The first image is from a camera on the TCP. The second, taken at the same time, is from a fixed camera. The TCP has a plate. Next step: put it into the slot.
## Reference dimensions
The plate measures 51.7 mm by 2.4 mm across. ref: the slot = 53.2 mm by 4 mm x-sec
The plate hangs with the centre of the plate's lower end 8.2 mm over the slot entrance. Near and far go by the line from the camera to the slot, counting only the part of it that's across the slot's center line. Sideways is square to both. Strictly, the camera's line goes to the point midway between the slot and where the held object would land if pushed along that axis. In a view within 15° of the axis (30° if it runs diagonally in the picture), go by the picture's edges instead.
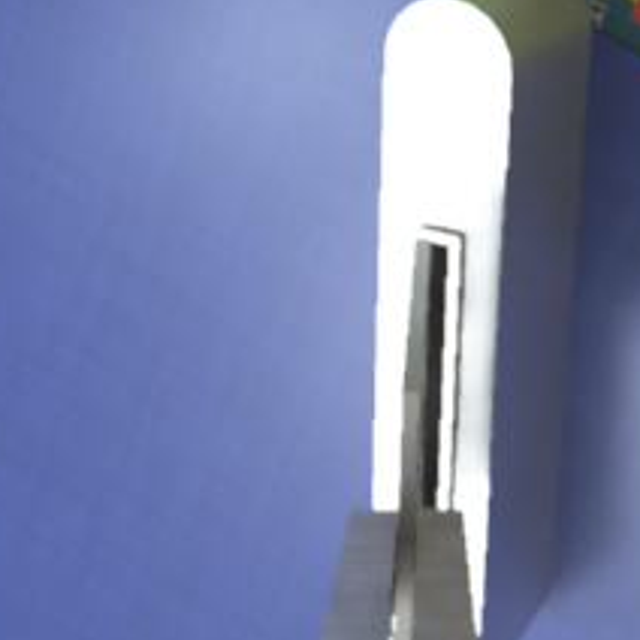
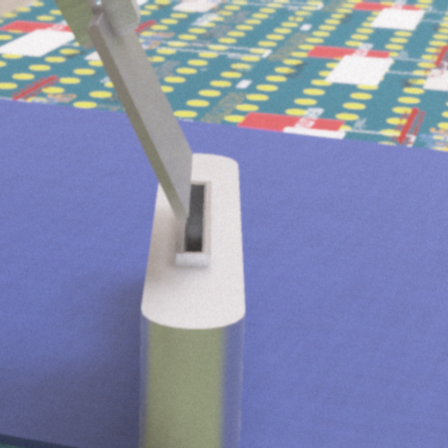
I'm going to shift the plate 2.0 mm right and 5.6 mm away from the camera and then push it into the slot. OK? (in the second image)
No. Tilt the plate's back end 26 degrees right, pivoting on its leading end. Then make that move, and push it straight in.
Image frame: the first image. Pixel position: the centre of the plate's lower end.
[416, 395]
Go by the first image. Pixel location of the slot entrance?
[429, 401]
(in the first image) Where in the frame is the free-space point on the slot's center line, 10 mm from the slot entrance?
[398, 431]
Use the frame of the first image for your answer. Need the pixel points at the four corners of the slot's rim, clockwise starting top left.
[423, 241], [447, 247], [434, 549], [412, 543]
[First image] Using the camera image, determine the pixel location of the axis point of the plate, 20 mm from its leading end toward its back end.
[411, 470]
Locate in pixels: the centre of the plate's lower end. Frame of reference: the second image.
[186, 186]
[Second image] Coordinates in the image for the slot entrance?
[194, 214]
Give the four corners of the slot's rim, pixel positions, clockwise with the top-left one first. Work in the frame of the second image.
[188, 182], [204, 182], [202, 251], [183, 251]
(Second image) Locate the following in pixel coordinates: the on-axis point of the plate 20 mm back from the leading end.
[148, 105]
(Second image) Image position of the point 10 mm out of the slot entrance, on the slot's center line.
[195, 171]
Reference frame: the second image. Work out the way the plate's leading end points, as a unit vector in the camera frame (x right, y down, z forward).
[0.39, 0.86, 0.32]
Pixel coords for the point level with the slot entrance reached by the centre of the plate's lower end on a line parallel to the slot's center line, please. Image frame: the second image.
[185, 221]
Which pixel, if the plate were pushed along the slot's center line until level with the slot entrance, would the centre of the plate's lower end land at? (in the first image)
[442, 371]
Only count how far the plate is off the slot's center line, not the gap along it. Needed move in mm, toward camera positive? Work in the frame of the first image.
-5.7 mm
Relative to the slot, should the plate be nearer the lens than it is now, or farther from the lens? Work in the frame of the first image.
Farther
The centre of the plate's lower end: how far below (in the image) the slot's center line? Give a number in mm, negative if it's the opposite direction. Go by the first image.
-1.9
